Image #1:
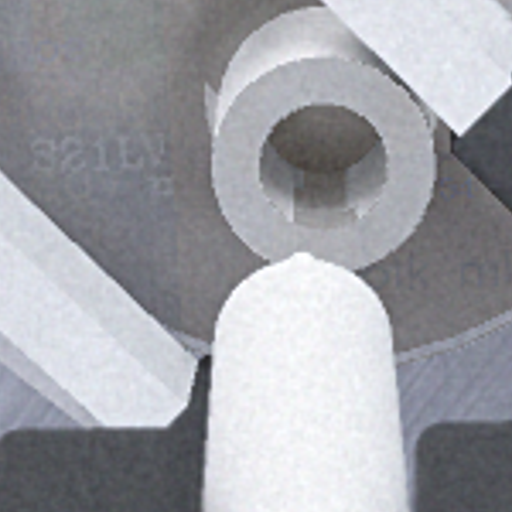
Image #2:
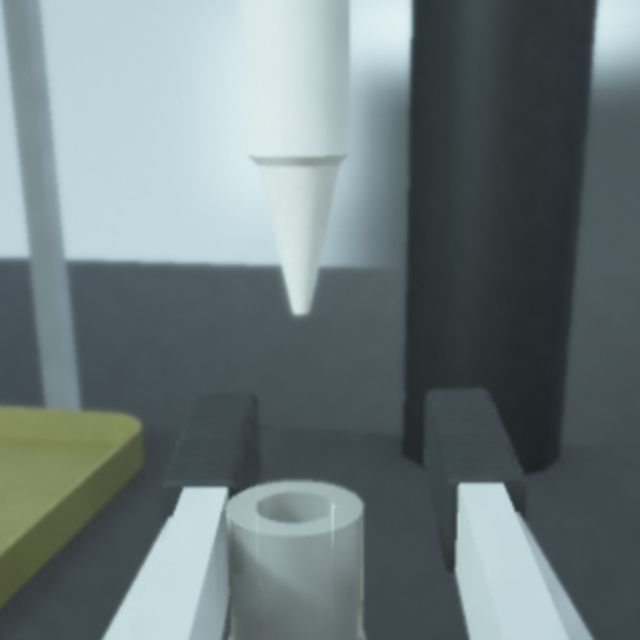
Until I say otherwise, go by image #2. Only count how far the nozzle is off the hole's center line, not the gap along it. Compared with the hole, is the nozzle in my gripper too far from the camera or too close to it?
It's too close to the camera.
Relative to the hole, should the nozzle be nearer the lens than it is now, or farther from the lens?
Farther
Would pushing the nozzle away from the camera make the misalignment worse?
No
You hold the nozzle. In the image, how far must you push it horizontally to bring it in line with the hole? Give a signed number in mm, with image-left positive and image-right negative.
+1.1 mm
